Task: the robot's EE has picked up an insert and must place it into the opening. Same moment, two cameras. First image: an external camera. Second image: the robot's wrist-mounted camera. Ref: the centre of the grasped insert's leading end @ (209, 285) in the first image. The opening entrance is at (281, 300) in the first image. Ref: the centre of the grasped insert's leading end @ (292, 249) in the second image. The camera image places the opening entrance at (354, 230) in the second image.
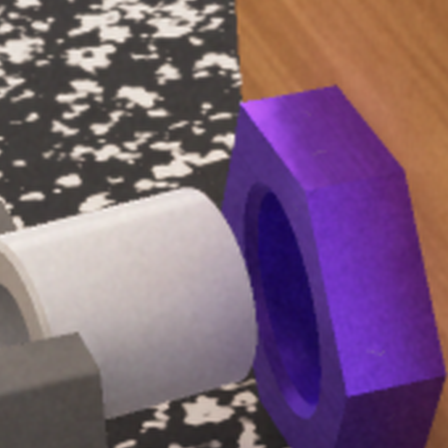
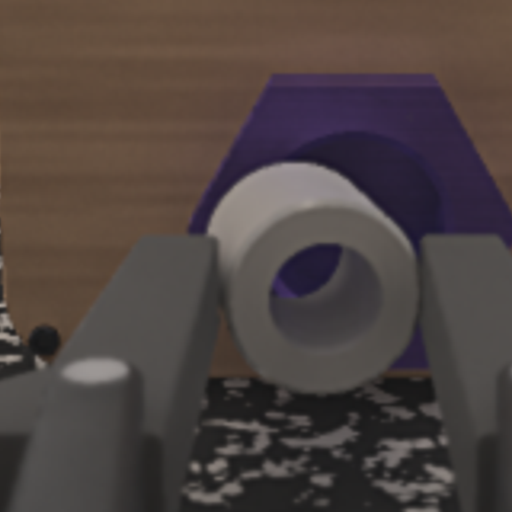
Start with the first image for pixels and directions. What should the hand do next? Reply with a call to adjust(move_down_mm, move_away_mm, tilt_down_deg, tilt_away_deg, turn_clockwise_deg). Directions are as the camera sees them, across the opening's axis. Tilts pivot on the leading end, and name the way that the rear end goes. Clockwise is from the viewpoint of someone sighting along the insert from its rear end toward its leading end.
adjust(3.1, -7.0, -3, 9, 0)
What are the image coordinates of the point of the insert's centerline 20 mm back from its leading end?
(37, 332)
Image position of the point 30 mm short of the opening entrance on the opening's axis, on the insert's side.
(2, 358)
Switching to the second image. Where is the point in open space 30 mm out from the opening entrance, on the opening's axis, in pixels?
(361, 303)
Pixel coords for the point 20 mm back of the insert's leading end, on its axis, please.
(321, 291)
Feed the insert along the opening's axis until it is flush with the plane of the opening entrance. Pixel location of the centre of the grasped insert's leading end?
(293, 237)
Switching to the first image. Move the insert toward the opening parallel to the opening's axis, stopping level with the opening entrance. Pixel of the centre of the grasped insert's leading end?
(259, 275)
